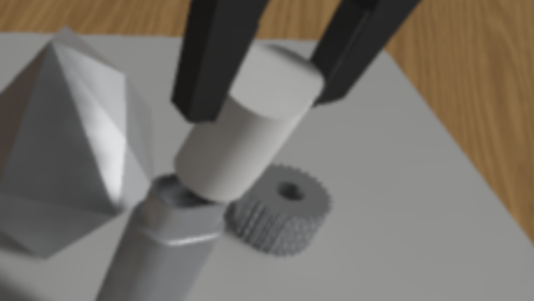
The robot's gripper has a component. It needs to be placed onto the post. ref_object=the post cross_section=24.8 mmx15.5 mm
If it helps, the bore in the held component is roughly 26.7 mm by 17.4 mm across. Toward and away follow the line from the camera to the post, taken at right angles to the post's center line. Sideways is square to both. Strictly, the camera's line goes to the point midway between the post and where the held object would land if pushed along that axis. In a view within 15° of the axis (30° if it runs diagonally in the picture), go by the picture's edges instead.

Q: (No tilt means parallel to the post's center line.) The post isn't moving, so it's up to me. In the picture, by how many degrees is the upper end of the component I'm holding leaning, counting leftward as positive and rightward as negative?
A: -5°

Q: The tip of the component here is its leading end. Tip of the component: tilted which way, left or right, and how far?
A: 5° to the left

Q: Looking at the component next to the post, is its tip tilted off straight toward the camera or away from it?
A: Its tip is tilted off away from the camera.

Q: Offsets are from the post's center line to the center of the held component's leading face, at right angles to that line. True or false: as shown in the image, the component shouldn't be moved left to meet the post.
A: False

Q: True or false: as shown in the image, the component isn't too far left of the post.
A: True

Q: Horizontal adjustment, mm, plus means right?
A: -4 mm

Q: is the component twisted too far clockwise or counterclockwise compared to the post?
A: counterclockwise

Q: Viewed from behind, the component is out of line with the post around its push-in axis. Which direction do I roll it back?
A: Clockwise

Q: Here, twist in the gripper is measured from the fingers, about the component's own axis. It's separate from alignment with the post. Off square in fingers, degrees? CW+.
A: -31°

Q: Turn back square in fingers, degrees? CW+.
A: +31°
